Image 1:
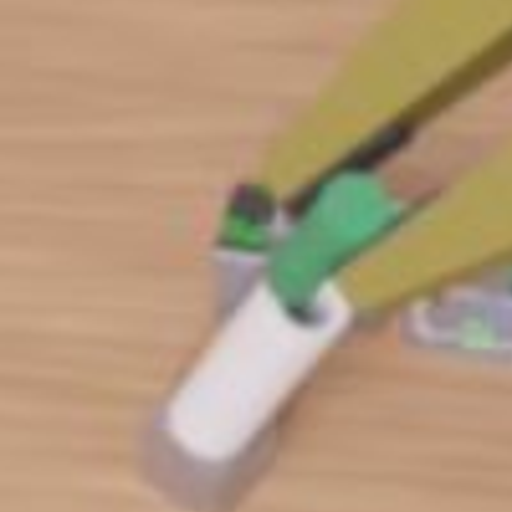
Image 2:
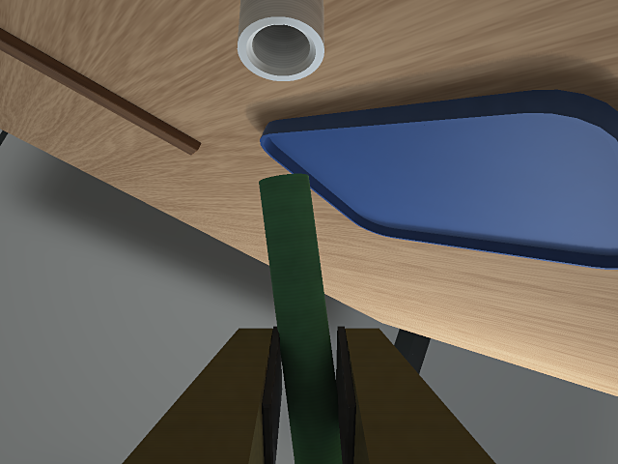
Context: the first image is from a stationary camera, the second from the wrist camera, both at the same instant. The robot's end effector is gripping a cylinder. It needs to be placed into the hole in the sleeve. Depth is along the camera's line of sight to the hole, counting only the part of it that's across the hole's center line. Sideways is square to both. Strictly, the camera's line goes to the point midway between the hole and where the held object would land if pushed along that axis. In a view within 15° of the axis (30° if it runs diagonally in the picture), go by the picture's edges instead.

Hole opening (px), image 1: [308, 295]
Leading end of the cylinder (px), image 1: [293, 276]
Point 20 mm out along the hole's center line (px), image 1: [349, 243]
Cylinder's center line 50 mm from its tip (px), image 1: [348, 214]
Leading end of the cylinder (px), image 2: [283, 179]
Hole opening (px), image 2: [281, 52]
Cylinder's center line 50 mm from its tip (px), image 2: [318, 441]
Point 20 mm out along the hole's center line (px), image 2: [278, 148]
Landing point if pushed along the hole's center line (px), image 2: [285, 94]
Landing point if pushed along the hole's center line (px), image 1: [254, 326]

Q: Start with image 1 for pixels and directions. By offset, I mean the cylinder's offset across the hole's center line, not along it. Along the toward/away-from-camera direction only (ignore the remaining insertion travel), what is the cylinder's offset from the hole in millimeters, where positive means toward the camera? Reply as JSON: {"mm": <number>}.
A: {"mm": 11.3}

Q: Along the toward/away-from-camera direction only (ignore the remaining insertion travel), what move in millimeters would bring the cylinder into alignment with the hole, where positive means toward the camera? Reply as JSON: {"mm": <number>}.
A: {"mm": -11.3}

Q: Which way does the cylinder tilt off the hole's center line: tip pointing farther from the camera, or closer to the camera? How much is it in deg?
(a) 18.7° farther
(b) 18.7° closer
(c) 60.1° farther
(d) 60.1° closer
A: a

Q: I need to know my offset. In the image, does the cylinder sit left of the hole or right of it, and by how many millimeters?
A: Left of it, 4.0 mm

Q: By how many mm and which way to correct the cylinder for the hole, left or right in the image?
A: 4.0 mm right

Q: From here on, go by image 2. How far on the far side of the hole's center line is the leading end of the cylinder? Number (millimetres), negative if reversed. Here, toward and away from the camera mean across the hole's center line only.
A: 11.9

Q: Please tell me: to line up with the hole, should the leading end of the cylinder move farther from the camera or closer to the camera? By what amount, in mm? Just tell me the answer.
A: Closer, 11.9 mm
